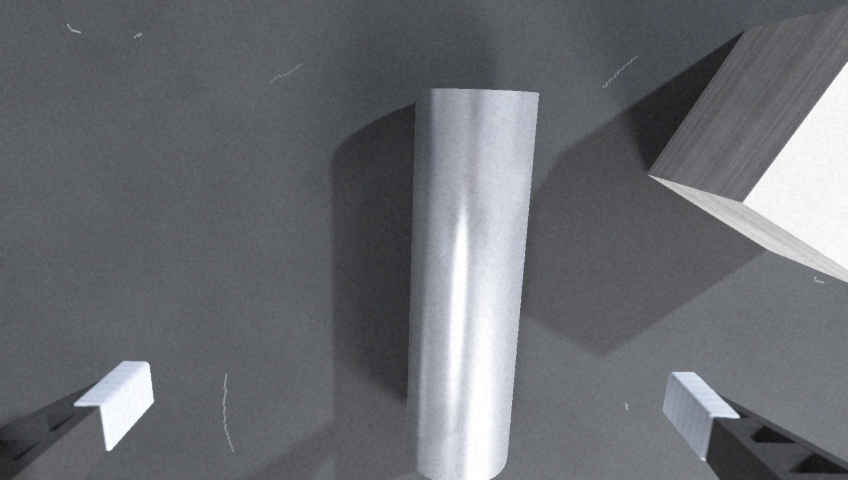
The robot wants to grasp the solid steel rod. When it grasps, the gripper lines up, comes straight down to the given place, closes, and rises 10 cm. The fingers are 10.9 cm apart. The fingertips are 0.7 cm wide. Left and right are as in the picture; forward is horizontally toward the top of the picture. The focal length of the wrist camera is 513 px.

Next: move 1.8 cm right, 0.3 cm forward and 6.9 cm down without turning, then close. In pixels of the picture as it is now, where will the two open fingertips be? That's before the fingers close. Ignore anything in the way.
(305, 266) and (623, 273)

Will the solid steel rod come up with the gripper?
Yes.

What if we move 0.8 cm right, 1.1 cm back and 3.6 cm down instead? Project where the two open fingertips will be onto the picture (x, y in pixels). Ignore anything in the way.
(247, 349) and (627, 357)
